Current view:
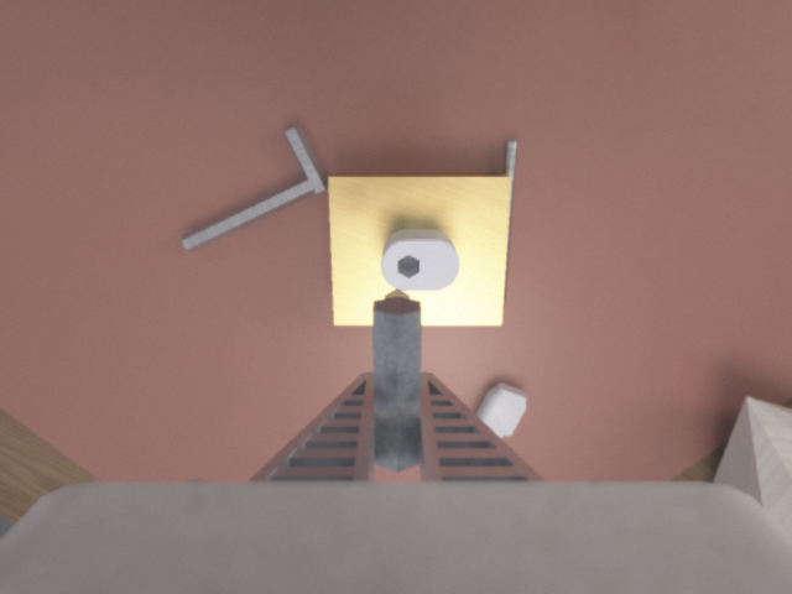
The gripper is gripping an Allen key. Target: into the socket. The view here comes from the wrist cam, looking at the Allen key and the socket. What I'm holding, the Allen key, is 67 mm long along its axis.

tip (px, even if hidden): [397, 301]
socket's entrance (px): [408, 266]
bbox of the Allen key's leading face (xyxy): [386, 290, 408, 312]
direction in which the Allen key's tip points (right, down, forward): [0.00, -0.32, 0.95]
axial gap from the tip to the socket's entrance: 40.9 mm
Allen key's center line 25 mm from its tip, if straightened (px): [396, 337]
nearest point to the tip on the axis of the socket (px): [411, 305]
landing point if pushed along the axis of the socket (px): [397, 263]

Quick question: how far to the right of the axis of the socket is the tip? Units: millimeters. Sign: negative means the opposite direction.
-3.9

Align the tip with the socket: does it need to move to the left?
no

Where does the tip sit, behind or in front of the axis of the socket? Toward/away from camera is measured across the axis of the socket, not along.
in front

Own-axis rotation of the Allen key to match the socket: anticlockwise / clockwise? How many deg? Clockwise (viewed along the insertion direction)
0 degrees
